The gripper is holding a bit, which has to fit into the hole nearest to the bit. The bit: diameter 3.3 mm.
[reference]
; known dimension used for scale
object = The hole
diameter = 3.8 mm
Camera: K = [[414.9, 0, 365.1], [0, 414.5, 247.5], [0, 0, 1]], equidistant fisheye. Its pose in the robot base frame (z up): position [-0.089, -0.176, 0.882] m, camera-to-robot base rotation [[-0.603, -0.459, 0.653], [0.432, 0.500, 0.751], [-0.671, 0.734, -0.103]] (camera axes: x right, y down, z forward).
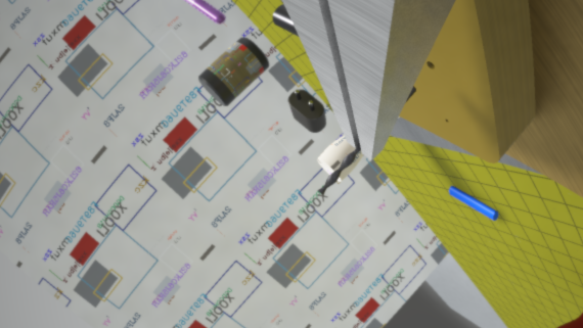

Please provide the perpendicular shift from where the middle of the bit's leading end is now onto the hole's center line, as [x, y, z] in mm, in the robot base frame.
[1.7, -0.5, 0.0]

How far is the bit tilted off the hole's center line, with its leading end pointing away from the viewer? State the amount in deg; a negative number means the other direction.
-10

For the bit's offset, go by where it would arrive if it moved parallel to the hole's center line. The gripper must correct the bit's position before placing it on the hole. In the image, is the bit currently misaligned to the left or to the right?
To the right

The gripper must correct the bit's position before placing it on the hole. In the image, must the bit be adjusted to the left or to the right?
To the left

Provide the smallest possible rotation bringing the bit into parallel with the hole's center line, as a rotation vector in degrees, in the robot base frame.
[9, -5, 0]

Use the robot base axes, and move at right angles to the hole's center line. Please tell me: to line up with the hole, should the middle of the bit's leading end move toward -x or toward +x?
+x

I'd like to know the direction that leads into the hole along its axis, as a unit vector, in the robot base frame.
[0.00, 0.00, -1.00]

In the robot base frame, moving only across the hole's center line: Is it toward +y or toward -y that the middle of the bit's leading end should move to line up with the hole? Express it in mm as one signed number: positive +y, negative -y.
-0.5
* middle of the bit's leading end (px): [413, 87]
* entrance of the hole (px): [430, 65]
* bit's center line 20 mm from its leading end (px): [376, 128]
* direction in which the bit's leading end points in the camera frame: [0.65, -0.76, -0.07]
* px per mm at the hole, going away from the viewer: 1.3
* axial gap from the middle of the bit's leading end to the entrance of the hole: 12.2 mm
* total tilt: 10°
